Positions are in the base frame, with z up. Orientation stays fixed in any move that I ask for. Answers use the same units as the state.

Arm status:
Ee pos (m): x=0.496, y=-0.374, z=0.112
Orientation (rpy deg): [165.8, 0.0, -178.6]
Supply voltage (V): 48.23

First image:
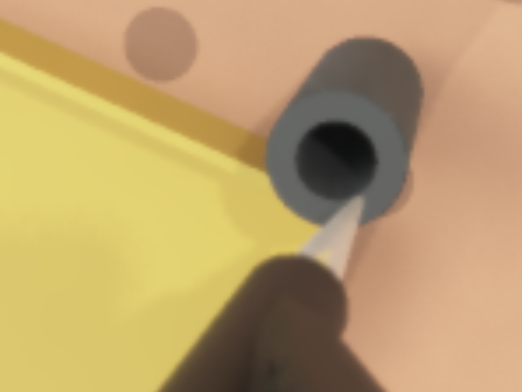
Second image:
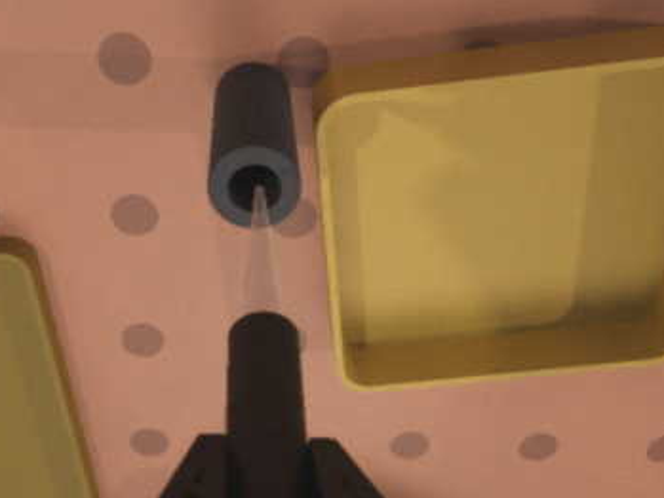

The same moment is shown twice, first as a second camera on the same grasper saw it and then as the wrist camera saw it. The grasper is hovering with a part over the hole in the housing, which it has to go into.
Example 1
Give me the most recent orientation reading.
[165.8, 0.0, -178.6]
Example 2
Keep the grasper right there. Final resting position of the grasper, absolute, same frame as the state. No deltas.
x=0.496, y=-0.374, z=0.112
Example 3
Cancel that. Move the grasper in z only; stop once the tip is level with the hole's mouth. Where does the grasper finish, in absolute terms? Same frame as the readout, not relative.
x=0.496, y=-0.374, z=0.102
